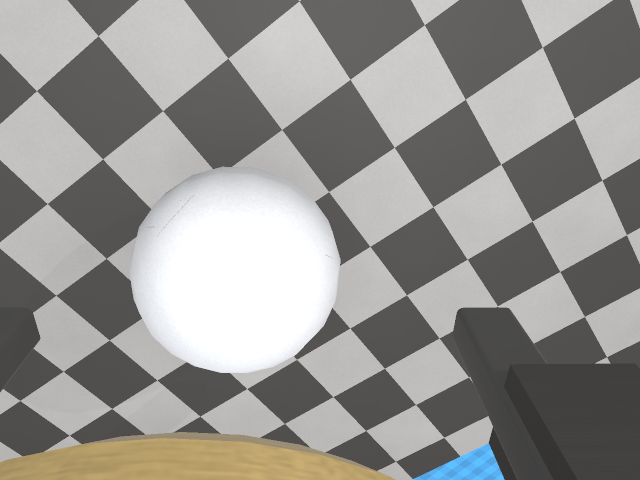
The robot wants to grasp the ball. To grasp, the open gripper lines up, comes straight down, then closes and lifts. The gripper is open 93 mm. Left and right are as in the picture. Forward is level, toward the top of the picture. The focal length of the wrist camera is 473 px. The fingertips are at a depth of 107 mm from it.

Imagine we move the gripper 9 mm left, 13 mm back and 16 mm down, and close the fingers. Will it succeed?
No

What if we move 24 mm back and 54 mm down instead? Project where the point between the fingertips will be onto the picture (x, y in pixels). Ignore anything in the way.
(268, 283)

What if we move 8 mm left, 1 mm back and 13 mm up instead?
(204, 364)
